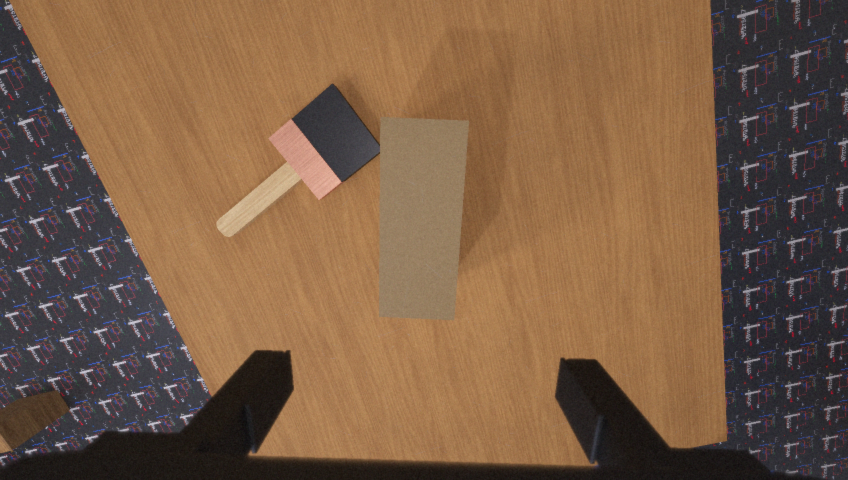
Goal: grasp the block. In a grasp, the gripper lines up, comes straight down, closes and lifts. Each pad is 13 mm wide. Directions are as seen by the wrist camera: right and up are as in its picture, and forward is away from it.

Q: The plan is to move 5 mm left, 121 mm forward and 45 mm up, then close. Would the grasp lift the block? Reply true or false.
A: false

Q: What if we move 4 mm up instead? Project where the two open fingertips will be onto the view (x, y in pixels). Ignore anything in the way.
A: (292, 355) and (557, 362)
